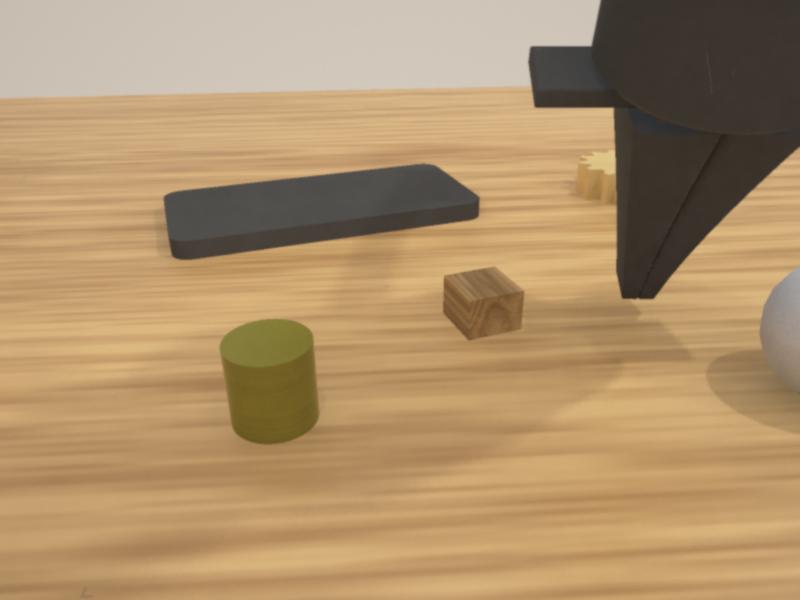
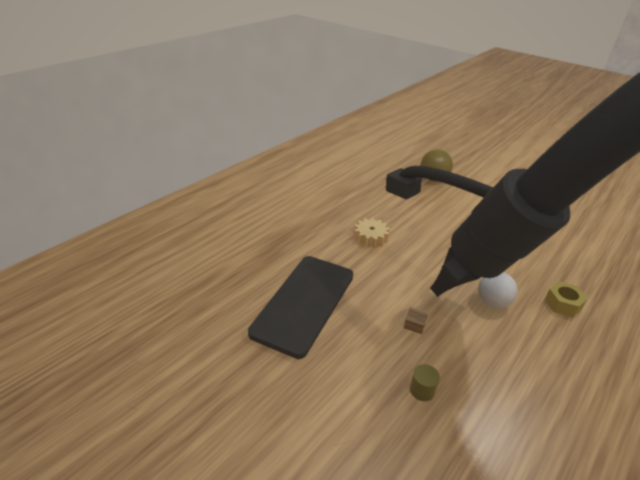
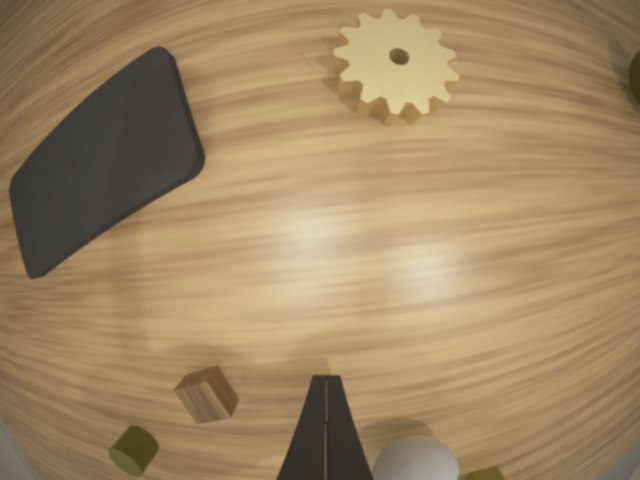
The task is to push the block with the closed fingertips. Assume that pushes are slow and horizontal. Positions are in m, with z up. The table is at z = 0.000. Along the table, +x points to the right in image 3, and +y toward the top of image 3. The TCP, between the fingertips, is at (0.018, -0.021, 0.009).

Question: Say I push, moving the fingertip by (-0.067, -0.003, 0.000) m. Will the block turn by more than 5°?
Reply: Yes

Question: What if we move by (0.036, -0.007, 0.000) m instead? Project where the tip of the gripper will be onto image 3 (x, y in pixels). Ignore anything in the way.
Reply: (403, 391)

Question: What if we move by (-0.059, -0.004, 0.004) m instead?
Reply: (199, 384)
